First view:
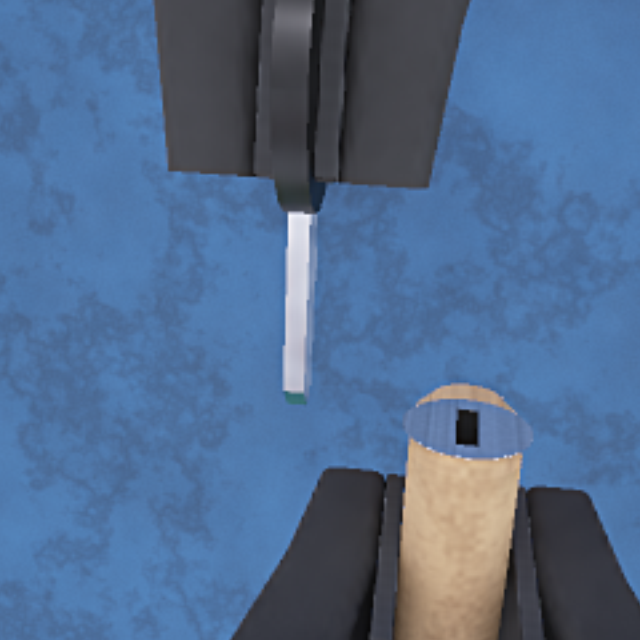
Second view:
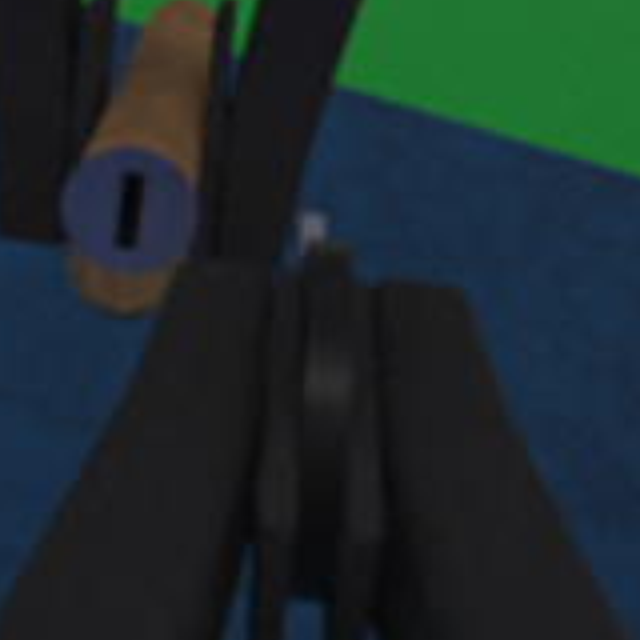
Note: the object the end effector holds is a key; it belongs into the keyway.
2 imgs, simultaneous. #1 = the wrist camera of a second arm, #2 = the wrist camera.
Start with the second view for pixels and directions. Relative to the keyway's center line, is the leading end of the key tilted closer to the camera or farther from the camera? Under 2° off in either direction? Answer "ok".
ok
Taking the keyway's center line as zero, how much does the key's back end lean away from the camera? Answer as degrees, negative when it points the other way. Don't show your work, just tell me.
-1
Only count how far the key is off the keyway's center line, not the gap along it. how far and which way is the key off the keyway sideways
19.5 mm right
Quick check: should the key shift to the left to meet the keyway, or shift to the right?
It should shift to the left.
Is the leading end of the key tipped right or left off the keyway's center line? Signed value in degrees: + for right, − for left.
0
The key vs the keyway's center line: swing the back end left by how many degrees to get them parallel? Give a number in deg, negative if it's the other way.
0
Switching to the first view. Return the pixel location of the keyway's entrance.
x=467, y=427
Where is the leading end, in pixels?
x=298, y=399
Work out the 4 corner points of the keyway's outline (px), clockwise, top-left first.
x=457, y=409, x=478, y=411, x=478, y=447, x=455, y=444
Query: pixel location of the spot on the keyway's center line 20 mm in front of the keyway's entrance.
x=486, y=256
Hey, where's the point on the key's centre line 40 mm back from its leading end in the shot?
x=310, y=33
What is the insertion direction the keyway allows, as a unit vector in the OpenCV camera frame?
[-0.06, 0.94, 0.34]
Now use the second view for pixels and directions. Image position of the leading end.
x=308, y=243
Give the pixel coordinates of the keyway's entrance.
x=129, y=210
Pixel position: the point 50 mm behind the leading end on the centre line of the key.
x=317, y=512
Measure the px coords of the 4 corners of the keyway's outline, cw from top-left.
x=123, y=170, x=146, y=173, x=136, y=251, x=113, y=247
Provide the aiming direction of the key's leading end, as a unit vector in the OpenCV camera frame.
[0.09, -0.21, 0.97]
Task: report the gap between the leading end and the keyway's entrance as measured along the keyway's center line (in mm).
1.2 mm
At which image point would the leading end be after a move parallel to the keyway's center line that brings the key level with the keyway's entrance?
x=307, y=238
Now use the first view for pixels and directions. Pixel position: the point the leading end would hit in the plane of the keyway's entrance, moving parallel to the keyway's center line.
x=298, y=408
